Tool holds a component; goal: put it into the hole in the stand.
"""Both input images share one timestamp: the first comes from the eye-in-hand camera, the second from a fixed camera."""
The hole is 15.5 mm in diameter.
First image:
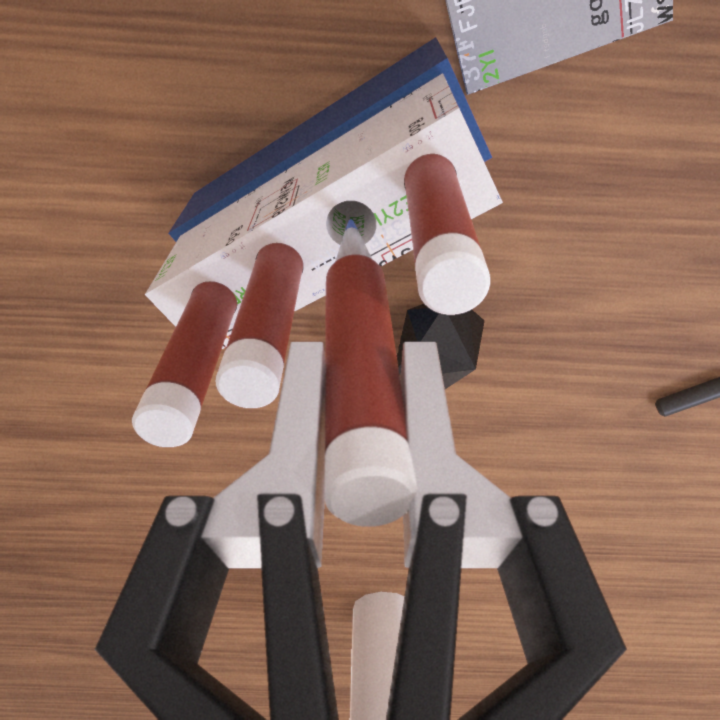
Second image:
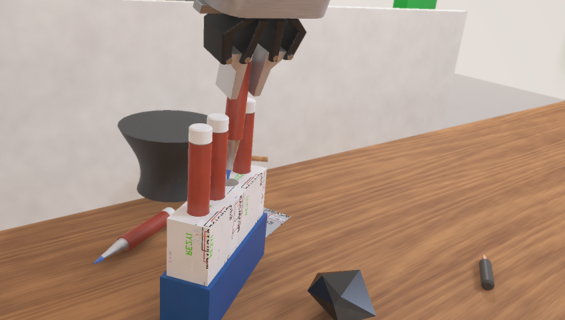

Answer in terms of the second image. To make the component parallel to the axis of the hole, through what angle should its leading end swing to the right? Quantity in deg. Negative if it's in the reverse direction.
3
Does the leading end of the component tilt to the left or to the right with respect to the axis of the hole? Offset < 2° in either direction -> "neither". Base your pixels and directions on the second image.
left
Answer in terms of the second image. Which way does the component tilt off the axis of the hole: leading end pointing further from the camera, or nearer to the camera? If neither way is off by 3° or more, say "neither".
neither
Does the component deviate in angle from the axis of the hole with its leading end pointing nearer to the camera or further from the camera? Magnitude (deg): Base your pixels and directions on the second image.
1° nearer
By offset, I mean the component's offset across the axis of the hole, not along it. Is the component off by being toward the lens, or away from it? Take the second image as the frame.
Away from the lens, 1.4 mm.
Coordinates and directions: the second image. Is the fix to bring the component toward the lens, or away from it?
Toward the lens, 1.4 mm.
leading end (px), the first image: (350, 221)
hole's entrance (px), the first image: (351, 224)
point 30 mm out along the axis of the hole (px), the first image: (348, 272)
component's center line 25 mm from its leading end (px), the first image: (353, 262)
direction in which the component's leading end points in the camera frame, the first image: [-0.06, -0.63, 0.78]
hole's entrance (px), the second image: (229, 182)
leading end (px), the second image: (227, 179)
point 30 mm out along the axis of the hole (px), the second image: (230, 146)
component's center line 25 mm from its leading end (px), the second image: (231, 149)
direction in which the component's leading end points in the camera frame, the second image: [-0.14, 0.93, 0.34]
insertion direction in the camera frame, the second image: [-0.09, 0.93, 0.36]
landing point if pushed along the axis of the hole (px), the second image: (227, 181)
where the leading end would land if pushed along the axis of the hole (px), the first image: (351, 219)
